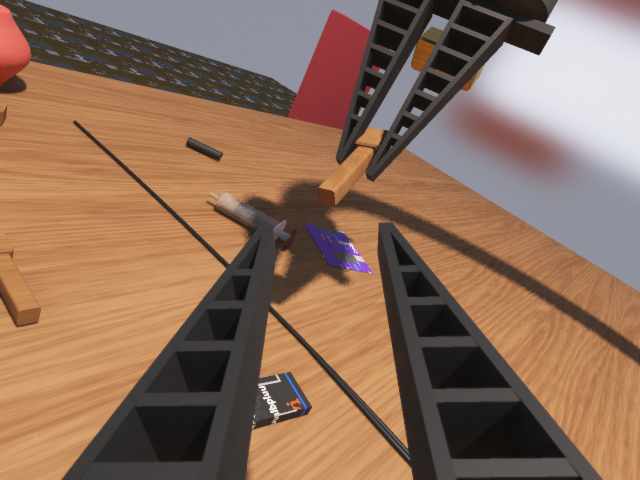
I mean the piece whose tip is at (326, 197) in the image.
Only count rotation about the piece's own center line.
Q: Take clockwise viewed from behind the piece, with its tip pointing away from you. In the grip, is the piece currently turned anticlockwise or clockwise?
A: Clockwise
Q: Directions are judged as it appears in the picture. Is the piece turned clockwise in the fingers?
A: No
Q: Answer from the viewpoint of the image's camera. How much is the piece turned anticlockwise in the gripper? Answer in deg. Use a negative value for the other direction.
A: 17
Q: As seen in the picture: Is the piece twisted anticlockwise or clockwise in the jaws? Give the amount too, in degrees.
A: Anticlockwise, 17°
